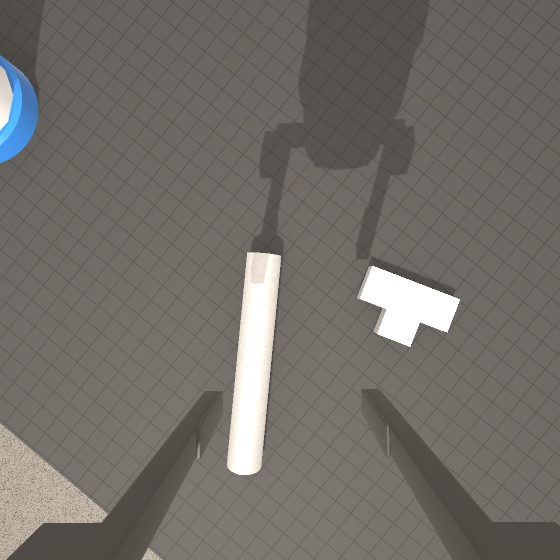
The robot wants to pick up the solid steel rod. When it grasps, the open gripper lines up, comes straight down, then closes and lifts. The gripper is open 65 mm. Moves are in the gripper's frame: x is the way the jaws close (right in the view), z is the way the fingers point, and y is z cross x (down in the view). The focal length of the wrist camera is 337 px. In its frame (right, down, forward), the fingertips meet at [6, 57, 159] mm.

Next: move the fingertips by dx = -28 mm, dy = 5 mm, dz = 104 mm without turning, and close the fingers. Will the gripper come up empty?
No

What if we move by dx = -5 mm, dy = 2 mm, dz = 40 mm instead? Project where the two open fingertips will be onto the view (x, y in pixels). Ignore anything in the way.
[227, 381] and [338, 380]

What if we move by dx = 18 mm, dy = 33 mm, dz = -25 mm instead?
[258, 508] and [423, 507]

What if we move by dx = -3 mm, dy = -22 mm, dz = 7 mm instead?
[219, 351] and [351, 349]

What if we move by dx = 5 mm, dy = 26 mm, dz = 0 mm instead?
[233, 457] and [372, 456]

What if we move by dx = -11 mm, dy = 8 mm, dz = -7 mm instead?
[196, 426] and [340, 425]

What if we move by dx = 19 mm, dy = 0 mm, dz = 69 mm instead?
[270, 366] and [367, 364]

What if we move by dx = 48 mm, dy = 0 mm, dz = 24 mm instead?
[320, 386] and [442, 384]

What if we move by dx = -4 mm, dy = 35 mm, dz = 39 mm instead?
[230, 438] and [341, 437]
